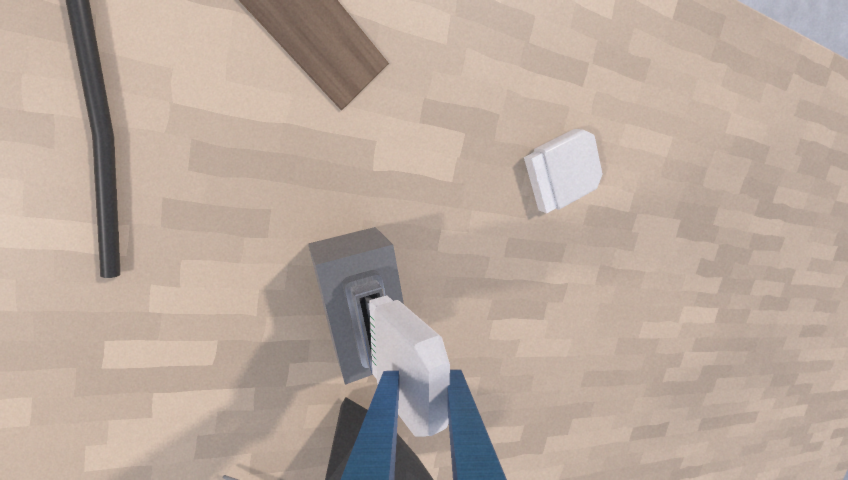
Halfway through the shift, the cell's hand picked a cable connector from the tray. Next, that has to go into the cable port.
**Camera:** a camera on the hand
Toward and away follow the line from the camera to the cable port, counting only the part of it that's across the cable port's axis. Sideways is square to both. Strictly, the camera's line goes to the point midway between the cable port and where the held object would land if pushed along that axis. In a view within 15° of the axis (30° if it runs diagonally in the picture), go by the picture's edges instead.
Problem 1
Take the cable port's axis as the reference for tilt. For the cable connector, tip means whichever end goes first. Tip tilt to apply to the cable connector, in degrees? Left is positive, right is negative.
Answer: -9°
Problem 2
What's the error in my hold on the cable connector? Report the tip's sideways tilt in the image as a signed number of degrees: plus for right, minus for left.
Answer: -9°
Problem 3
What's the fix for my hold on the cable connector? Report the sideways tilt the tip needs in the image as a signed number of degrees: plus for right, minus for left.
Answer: 9°
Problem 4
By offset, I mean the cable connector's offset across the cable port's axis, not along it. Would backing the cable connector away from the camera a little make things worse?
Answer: No
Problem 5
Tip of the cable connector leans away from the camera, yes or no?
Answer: No
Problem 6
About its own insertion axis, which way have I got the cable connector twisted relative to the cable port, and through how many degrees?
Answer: Clockwise, through 7 degrees.
